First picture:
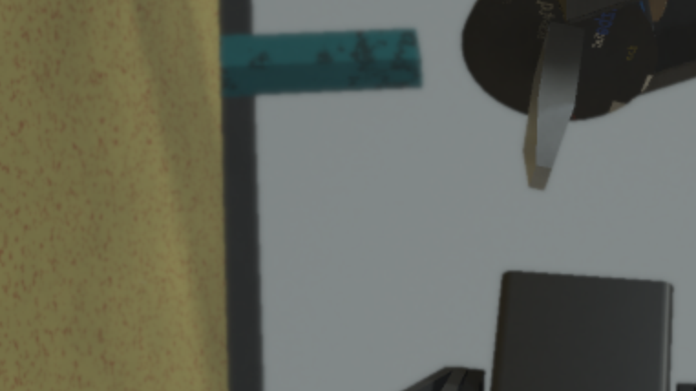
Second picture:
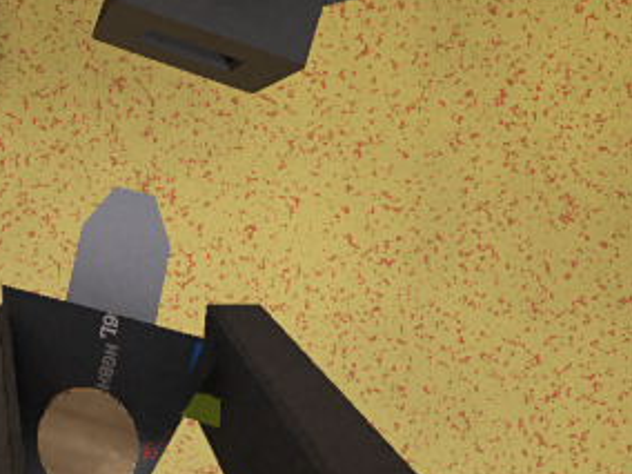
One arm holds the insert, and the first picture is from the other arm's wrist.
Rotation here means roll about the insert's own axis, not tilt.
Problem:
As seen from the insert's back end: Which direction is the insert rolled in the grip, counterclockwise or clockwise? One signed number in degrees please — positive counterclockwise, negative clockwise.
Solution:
8.4
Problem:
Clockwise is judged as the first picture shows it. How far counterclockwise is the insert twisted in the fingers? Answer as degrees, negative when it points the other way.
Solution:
-8.4
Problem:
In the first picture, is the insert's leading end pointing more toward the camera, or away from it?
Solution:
toward
